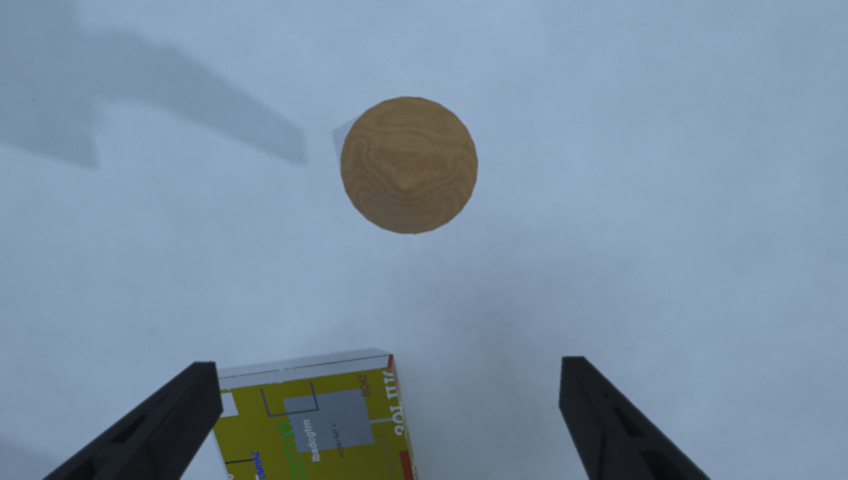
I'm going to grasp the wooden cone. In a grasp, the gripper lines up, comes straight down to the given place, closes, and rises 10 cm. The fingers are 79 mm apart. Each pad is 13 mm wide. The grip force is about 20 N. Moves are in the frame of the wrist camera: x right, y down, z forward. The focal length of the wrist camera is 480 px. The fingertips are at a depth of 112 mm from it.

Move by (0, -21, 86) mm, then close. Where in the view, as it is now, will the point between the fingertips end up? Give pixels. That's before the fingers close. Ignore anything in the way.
(403, 269)

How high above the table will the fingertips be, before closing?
25 mm

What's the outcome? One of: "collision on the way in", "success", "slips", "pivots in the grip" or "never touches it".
never touches it

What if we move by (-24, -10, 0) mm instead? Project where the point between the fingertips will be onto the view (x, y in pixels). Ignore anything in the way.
(286, 341)

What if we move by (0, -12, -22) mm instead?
(380, 356)
